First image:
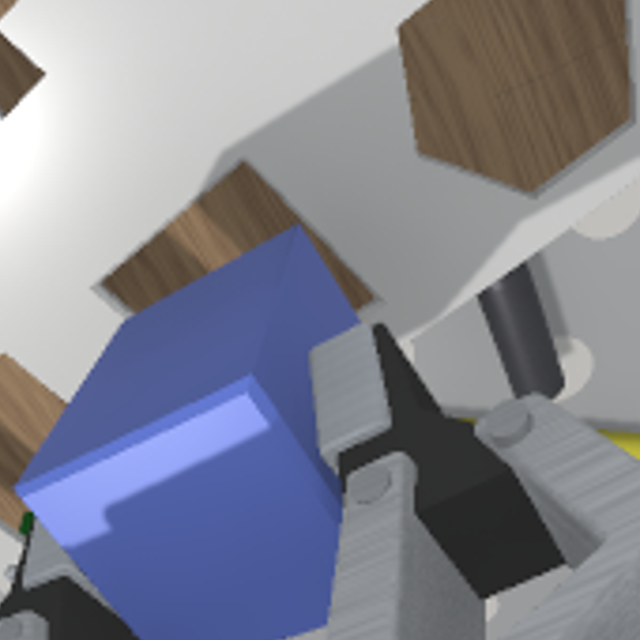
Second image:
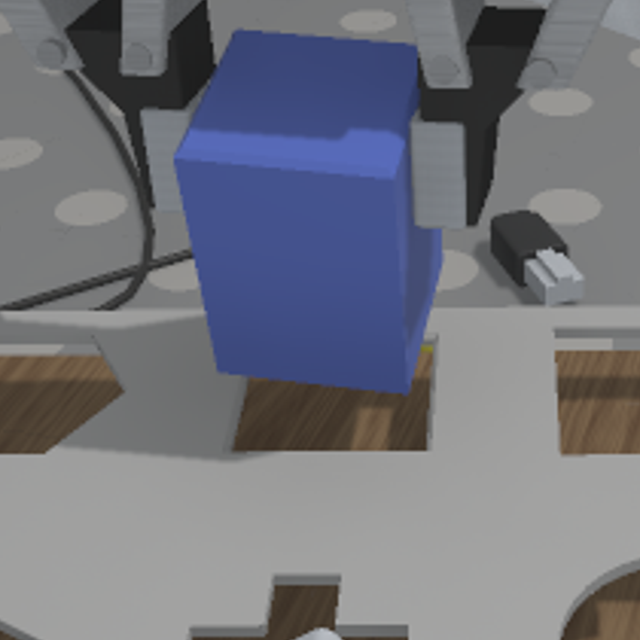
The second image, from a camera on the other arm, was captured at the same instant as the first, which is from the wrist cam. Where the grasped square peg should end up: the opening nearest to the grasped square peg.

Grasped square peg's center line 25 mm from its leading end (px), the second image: [323, 220]
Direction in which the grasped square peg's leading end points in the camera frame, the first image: [0.25, -0.44, 0.86]
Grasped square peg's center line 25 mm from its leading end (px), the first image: [241, 434]
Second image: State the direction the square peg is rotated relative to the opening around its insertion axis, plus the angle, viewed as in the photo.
clockwise, 9°
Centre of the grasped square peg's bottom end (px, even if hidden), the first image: [265, 356]
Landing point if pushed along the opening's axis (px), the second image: [339, 366]
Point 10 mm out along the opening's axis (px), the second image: [331, 345]
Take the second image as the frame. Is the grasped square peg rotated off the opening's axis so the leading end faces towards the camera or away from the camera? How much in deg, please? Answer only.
11° away
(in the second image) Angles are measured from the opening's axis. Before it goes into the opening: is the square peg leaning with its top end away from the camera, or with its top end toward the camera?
toward
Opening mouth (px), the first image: [237, 295]
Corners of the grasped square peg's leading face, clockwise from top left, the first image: [134, 320], [297, 230], [397, 392], [236, 464]
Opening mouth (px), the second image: [336, 388]
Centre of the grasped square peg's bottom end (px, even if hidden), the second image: [334, 320]
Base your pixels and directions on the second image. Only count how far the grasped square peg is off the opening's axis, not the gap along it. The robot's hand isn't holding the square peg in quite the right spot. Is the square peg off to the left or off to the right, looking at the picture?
It's off to the right.
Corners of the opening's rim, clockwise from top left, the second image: [255, 336], [433, 335], [425, 447], [228, 448]
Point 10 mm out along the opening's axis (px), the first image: [236, 326]
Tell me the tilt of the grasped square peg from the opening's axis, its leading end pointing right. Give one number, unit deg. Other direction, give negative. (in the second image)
1
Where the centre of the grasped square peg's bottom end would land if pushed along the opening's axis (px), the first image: [265, 321]
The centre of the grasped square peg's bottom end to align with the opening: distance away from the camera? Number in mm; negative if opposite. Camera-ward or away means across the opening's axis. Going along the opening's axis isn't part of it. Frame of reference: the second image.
-7.3
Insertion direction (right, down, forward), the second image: [0.02, 0.80, 0.60]
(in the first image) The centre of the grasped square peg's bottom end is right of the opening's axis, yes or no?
Yes
